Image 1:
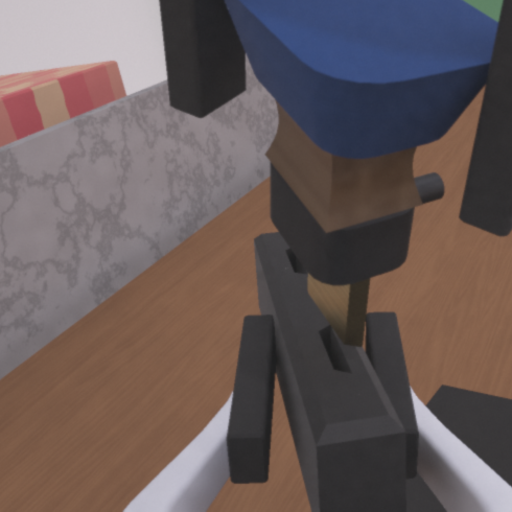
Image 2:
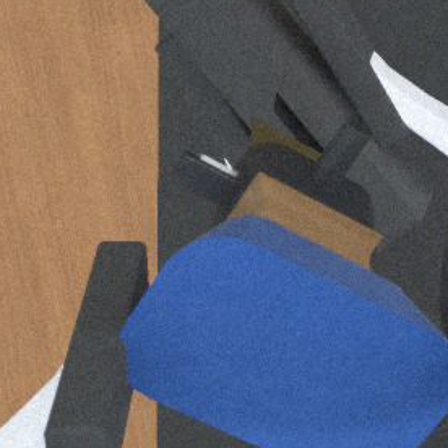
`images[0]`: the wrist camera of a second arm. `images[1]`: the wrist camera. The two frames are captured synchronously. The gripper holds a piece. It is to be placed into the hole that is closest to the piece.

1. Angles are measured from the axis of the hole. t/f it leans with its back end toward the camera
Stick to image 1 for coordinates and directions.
true
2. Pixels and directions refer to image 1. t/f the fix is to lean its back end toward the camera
false
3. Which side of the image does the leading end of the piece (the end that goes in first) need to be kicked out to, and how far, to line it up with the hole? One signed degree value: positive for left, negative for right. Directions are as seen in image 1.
-4°
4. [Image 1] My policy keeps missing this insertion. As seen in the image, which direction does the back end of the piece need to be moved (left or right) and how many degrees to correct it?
Left, 4 degrees
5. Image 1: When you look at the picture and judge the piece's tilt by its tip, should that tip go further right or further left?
The tip should go further right.
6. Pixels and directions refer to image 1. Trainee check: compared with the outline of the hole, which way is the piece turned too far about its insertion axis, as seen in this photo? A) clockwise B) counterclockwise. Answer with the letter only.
B
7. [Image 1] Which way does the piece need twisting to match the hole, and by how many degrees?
Clockwise, 16°
